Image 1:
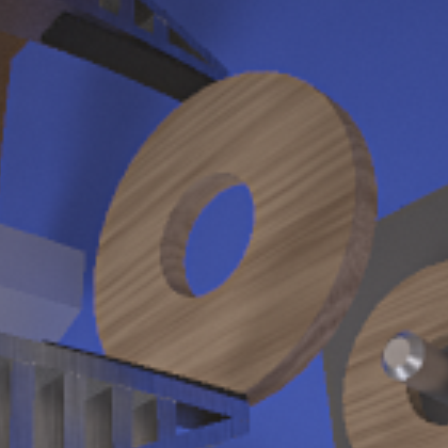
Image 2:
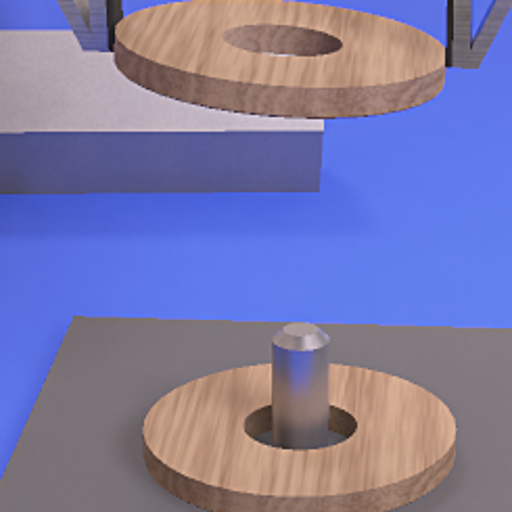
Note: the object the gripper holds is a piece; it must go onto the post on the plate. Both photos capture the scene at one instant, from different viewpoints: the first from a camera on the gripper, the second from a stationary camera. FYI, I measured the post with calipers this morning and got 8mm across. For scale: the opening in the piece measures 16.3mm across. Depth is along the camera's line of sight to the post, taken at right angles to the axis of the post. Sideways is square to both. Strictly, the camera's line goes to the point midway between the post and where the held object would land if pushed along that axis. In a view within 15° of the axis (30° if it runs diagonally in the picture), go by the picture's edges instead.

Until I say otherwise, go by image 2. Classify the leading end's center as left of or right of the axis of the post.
Left
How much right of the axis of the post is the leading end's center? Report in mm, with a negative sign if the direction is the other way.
-2.9
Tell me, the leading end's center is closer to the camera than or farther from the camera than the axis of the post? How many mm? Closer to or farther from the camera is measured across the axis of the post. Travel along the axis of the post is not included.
1.8 mm farther
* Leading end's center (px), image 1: (229, 243)
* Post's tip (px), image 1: (397, 352)
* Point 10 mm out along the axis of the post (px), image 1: (358, 332)
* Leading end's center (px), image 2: (280, 70)
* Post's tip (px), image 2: (300, 329)
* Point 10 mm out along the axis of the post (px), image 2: (301, 262)
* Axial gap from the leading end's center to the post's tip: 37.1 mm
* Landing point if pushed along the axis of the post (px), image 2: (279, 324)
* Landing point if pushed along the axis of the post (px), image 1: (402, 331)
